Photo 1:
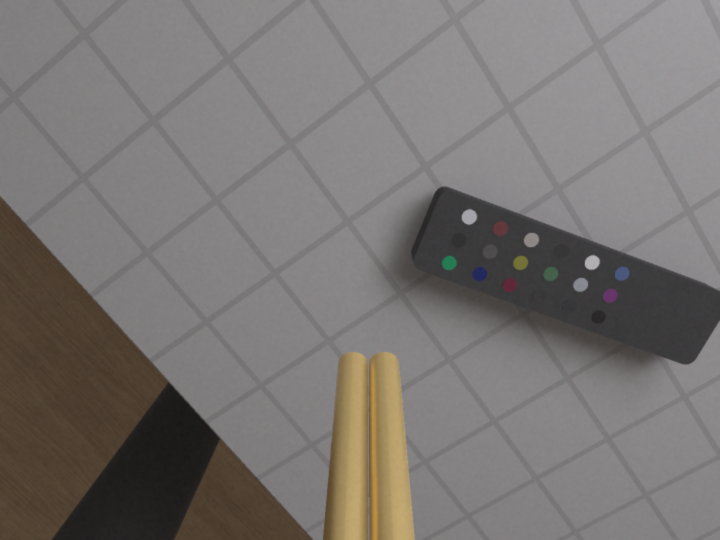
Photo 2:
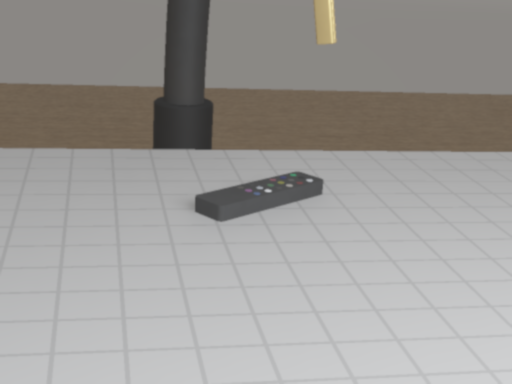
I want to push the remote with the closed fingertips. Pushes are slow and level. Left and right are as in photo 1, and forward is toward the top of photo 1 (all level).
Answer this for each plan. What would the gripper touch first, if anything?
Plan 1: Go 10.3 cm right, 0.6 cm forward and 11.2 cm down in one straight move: Nothing
